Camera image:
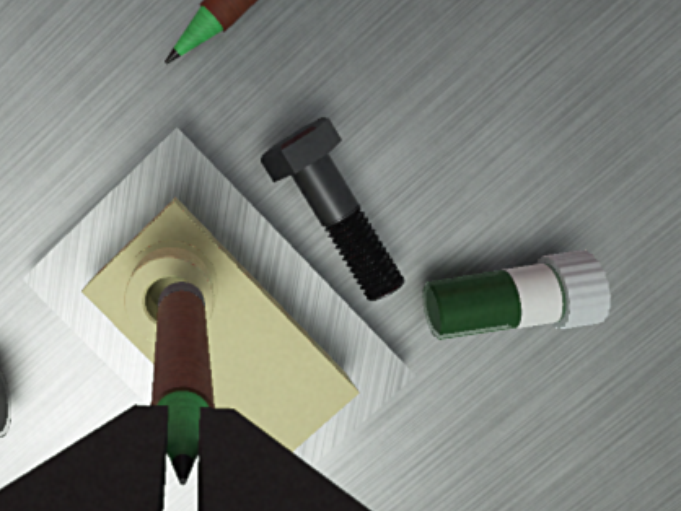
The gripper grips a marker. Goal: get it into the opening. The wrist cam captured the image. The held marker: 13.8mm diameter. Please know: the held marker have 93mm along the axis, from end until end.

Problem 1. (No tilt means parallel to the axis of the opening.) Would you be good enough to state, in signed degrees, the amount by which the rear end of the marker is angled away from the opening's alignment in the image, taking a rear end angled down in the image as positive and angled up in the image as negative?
+7.8°
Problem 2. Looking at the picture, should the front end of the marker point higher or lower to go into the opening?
lower
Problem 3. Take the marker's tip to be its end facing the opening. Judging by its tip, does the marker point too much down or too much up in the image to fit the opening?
up
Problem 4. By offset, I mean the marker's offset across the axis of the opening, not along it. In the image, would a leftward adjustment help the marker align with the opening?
Yes
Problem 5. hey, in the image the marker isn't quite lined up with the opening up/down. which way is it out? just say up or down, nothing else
up
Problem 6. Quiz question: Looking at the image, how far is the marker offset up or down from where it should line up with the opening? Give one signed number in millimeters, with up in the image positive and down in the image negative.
+1.4 mm
